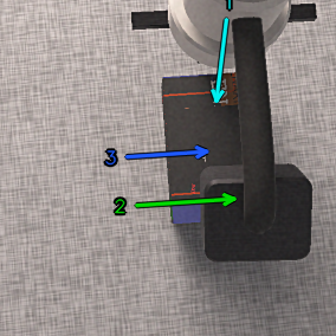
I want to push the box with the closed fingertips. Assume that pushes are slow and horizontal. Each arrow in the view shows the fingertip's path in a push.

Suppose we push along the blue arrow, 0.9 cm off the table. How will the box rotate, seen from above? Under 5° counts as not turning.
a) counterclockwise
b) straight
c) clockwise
b

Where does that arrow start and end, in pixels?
From [127, 156] to [206, 151]
